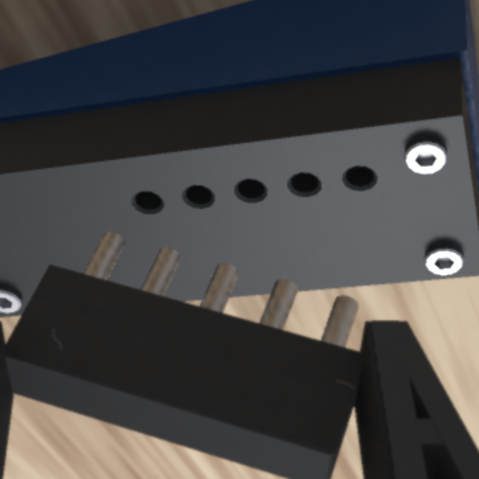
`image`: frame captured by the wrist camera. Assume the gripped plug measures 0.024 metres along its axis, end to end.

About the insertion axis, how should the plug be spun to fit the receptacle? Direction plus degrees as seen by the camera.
CCW 16.2°
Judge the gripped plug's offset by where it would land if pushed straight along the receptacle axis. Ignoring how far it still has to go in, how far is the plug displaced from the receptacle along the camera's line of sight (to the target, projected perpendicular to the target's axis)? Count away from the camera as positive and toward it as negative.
-5.8 mm
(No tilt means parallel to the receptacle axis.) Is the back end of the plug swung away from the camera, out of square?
Yes
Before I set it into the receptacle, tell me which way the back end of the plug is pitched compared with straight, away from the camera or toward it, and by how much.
Away from the camera by 3.9°
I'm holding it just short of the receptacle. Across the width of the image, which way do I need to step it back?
To the right.
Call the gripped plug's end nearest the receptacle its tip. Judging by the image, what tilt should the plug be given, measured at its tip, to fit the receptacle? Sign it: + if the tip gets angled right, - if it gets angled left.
-12.2°
